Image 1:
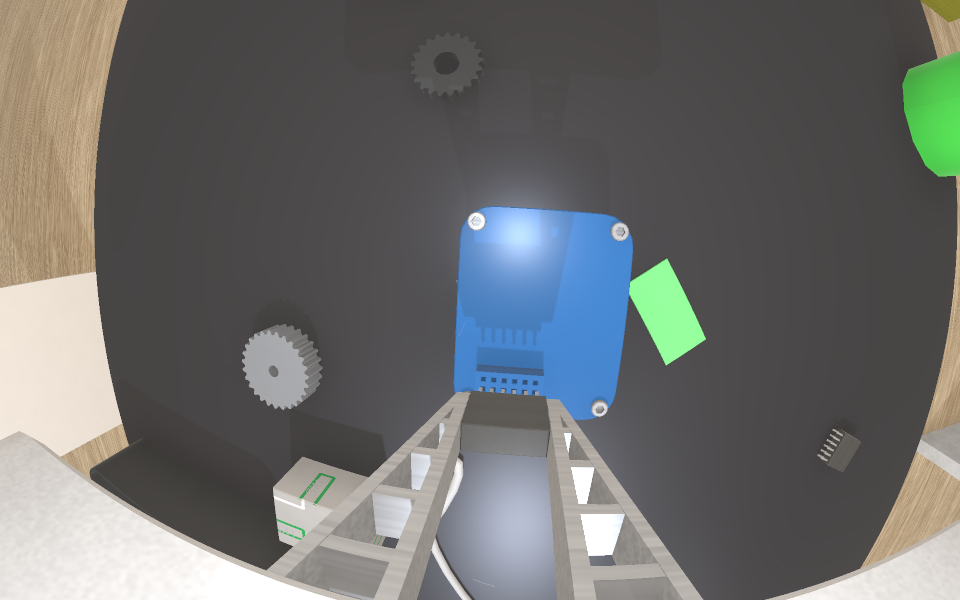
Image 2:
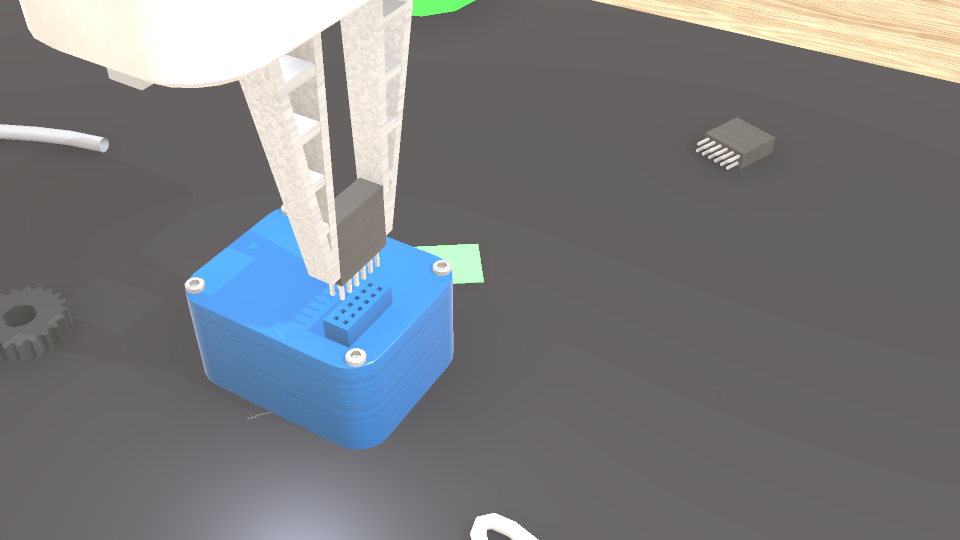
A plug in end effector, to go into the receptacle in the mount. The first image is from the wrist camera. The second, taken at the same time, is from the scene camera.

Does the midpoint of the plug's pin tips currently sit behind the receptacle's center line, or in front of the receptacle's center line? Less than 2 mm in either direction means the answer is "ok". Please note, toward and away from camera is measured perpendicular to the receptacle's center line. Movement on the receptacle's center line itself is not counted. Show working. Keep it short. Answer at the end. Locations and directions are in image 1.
Image 1: tip at (508,396), receptacle at (509,386)
Image 2: tip at (355,279), receptacle at (357,302)
Let g be the gap along the axis, d the offset away from image 1's camera, and s the offset to the right in image 1
s ≈ 0.0 mm
In image 1 it looks 3.2 mm out along the axis: 0.37 g + 0.93 d = 3.2
In image 2 it looks 6.8 mm out along the axis: 0.75 g - 0.42 d + 0.52 s = 6.8
Solving: g = 9.0 mm, d = -0.1 mm
Final answer: ok
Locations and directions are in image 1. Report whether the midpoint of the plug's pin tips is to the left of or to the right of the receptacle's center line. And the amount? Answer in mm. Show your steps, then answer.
Tip at (508,396), receptacle at (509,386)
Gap along the axis ≈ 9.1 mm
Pushed straight in, it lands at (509,385)
Its miss has a component of 0.1 px to the right
Scale that way ≈ 2.99 px/mm
Offset = 0.1 / 2.99 = 0.0 mm
Final answer: 0.0 mm
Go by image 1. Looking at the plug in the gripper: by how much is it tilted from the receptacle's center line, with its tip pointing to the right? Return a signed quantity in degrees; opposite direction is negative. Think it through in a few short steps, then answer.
Tip at (508,396)
20 mm back along its center line: (505,425)
If it were straight, that would be at (505,425)
The difference has a component of 0.0 px to the left
At about 3.75 px/mm, that's 0.0 / 3.75 = 0.0 mm
Its back end leans asin(0.0 / 20) = 0° that way
Final answer: 0
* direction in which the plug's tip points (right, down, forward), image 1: [0.10, -0.16, 0.98]
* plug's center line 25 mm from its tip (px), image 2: (349,211)
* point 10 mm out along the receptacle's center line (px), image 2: (355,277)
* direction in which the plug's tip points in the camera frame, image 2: [-0.01, 0.77, 0.64]
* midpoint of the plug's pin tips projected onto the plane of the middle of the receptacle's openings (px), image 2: (357,302)
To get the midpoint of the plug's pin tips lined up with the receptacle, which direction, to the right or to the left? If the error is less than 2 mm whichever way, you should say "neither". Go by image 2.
neither
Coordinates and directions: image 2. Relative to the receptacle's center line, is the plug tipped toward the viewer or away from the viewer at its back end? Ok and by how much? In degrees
0 degrees
